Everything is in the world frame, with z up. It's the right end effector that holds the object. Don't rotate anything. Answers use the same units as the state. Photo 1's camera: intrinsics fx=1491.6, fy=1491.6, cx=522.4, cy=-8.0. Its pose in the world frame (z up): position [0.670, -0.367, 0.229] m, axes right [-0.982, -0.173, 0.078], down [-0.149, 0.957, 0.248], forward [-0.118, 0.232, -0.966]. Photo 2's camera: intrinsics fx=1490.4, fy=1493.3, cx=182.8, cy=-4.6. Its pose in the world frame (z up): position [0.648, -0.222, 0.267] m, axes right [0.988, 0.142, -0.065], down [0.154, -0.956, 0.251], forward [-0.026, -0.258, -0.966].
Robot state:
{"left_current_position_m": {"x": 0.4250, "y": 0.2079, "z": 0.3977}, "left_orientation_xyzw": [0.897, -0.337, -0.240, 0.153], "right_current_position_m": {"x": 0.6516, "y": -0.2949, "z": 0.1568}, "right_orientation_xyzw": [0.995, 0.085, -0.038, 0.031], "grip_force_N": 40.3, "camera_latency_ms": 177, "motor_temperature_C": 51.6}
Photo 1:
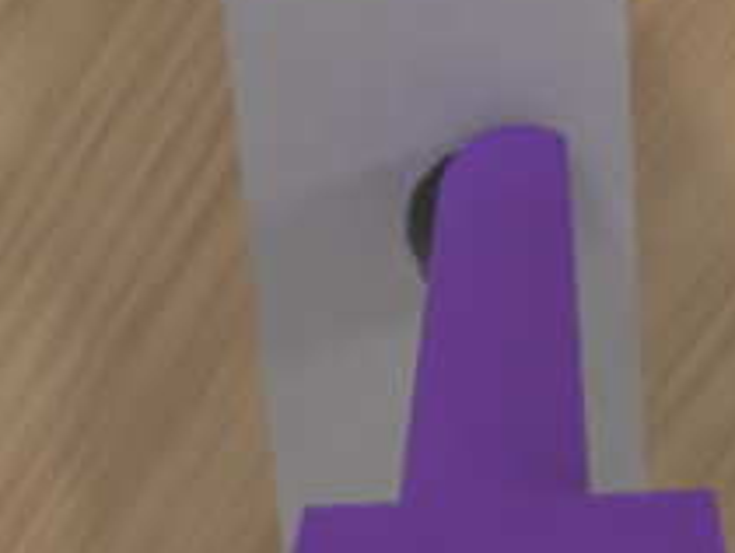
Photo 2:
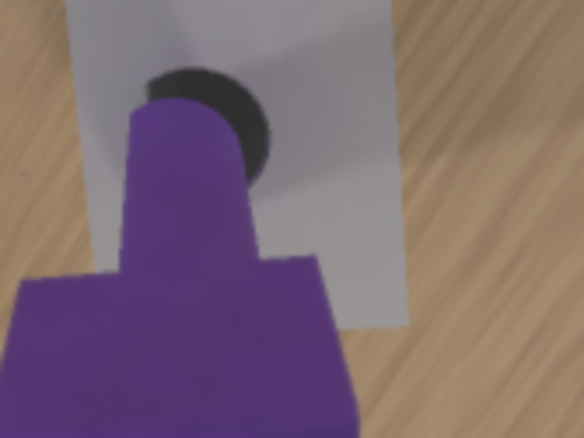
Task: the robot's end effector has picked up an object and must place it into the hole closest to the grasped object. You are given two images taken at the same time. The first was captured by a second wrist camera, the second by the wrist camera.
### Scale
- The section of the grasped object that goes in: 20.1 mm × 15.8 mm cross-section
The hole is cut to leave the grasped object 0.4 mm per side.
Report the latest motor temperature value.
51.6 C
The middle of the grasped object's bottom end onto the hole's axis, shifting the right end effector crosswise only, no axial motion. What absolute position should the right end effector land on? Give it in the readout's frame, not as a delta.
{"x": 0.6542, "y": -0.2908, "z": 0.1568}
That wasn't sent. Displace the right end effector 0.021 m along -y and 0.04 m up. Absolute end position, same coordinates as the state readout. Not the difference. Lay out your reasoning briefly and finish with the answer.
Now at {"x": 0.6516, "y": -0.2949, "z": 0.1568}
Move by {"x": 0.0000, "y": -0.0210, "z": 0.0400}
x: 0.6516 + 0.0000 = 0.6516
y: -0.2949 - 0.0210 = -0.3159
z: 0.1568 + 0.0400 = 0.1968
Final answer: {"x": 0.6516, "y": -0.3159, "z": 0.1968}
